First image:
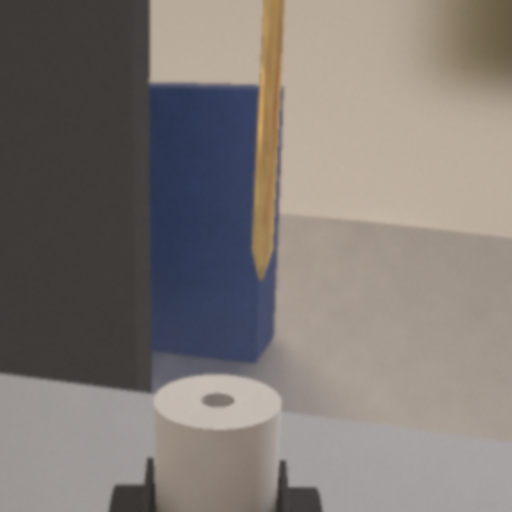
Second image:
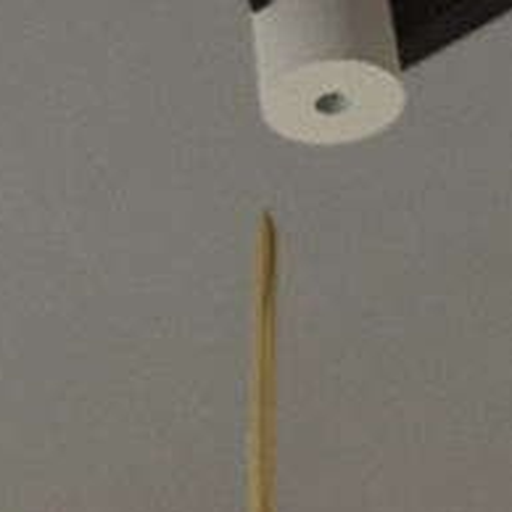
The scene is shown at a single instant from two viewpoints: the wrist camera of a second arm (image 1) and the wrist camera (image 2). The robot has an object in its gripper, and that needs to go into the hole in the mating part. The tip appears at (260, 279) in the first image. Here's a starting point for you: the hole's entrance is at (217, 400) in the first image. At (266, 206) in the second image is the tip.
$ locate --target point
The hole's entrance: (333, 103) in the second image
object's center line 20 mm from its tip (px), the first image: (268, 114)

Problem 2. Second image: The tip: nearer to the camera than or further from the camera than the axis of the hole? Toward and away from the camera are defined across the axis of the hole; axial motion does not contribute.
nearer
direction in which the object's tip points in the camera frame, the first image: [-0.04, 0.94, 0.34]
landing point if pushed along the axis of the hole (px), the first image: (256, 379)
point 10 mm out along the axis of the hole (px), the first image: (219, 321)

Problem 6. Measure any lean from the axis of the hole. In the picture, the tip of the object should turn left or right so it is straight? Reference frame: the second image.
left
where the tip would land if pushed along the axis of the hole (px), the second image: (256, 106)
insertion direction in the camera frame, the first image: [-0.03, 0.90, 0.43]

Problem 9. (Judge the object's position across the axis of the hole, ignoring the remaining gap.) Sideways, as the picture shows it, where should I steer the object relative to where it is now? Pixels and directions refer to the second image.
Further right

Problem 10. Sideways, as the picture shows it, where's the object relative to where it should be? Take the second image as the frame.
Too far left
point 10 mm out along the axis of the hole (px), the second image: (342, 177)
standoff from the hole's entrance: 13.2 mm
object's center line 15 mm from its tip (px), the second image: (263, 336)

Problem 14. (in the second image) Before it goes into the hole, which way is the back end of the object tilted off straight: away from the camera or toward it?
The back end is tilted 2° away from the camera.

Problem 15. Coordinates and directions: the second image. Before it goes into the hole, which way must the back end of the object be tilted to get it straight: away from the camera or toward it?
The back end must be tilted 2° toward the camera.

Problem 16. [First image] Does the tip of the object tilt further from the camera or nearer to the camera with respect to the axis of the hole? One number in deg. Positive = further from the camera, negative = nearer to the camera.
-6
